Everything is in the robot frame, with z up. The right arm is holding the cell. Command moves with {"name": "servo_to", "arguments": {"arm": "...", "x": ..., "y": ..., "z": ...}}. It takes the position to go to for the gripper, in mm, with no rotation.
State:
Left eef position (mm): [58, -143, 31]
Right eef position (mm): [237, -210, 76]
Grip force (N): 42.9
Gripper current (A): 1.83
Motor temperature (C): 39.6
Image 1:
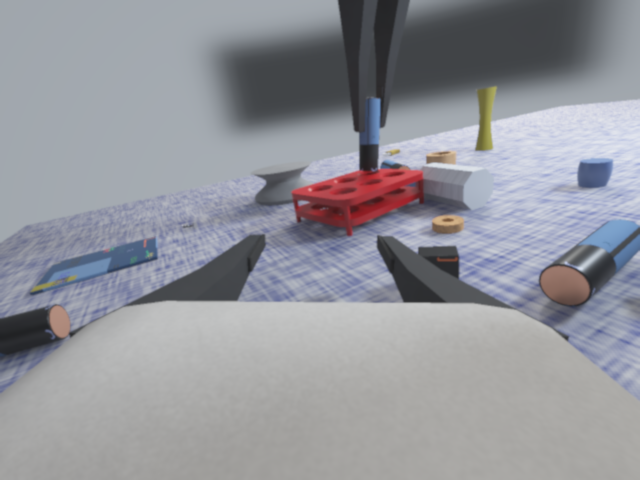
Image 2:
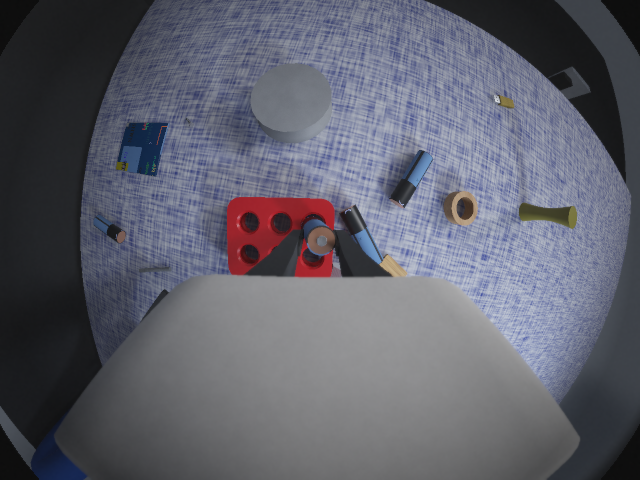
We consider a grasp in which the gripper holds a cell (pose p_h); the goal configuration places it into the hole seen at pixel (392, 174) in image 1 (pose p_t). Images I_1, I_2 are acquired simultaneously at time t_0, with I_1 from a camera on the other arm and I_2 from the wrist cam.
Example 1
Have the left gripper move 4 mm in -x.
{"name": "servo_to", "arguments": {"arm": "left", "x": 54, "y": -143, "z": 31}}

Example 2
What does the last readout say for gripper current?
1.83 A
